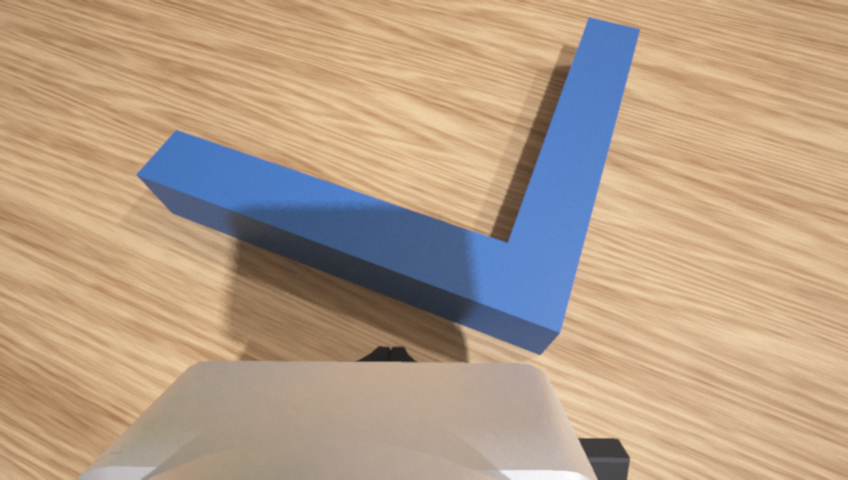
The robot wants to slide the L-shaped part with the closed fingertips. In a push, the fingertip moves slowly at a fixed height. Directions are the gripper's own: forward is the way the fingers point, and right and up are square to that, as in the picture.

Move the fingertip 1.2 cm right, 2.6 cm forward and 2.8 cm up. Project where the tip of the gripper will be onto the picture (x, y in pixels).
(431, 240)

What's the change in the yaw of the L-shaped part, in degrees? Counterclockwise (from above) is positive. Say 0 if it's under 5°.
0
